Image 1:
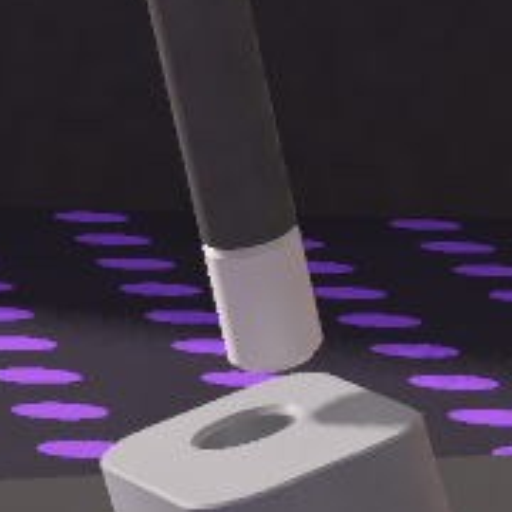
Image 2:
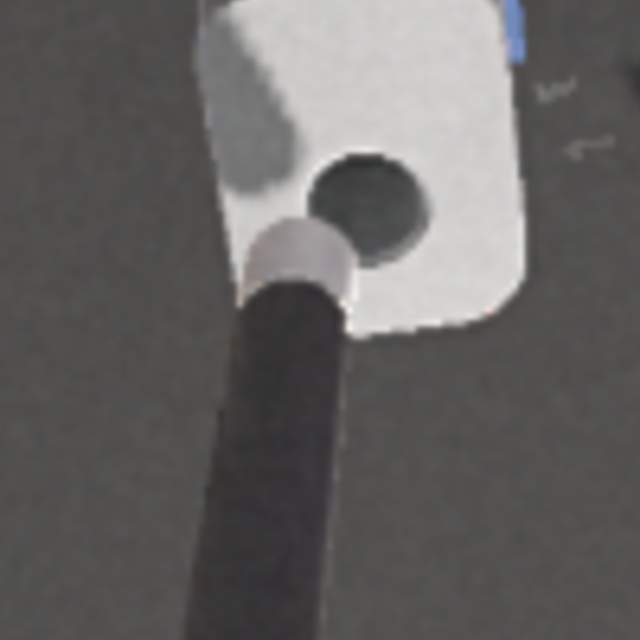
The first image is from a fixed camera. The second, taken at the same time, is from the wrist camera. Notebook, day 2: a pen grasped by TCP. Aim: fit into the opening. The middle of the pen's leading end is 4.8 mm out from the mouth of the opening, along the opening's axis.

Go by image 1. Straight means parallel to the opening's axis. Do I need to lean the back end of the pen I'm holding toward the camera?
No.
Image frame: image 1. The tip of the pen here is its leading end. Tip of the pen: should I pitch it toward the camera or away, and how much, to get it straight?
Toward, 7.1°
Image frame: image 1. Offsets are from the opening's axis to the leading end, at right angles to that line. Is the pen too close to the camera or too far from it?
Too far
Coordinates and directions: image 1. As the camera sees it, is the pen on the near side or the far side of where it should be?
the far side
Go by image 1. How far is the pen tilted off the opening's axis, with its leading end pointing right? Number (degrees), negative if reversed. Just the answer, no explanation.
-3.6
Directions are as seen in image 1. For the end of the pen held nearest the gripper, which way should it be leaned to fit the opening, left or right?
left
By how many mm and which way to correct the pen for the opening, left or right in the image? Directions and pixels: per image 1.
4.7 mm left
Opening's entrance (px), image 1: (246, 426)
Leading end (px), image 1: (277, 356)
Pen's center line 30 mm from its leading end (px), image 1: (213, 68)
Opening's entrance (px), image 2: (364, 209)
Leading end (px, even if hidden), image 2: (300, 265)
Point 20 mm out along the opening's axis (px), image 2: (365, 338)
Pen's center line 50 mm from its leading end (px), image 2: (262, 556)
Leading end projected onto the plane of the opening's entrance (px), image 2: (301, 235)
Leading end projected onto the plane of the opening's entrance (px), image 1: (291, 402)
